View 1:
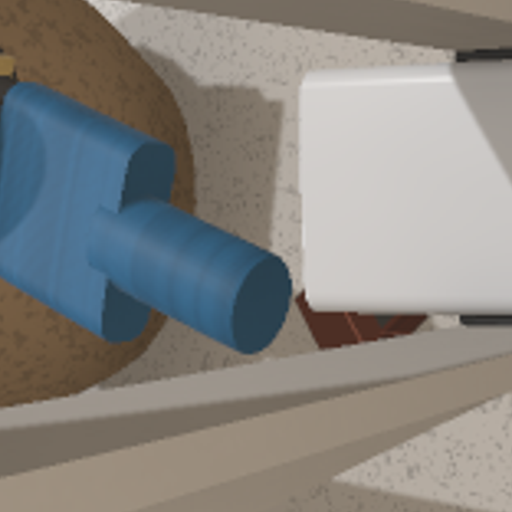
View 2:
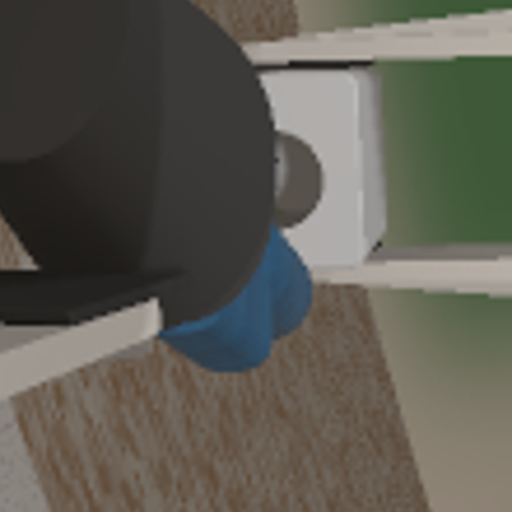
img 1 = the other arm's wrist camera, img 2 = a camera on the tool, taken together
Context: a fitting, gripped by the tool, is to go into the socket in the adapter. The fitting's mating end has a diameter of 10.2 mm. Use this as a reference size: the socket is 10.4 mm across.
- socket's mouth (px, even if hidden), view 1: (353, 198)
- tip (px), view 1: (262, 305)
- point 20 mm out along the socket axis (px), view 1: (199, 199)
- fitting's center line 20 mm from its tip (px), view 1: (128, 239)
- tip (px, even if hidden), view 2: (263, 291)
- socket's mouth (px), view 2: (275, 180)
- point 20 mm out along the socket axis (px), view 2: (246, 197)
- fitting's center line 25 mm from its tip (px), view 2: (214, 240)
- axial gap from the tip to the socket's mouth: 12.1 mm
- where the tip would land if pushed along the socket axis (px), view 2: (279, 275)
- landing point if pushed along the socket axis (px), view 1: (359, 308)

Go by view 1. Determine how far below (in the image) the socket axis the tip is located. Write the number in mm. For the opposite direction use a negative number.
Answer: 10.1

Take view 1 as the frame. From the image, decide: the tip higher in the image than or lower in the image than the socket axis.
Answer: lower

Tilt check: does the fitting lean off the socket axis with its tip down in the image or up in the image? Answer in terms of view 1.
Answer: down

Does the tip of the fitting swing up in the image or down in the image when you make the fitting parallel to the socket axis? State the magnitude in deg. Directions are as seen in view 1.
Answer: up, 18 deg
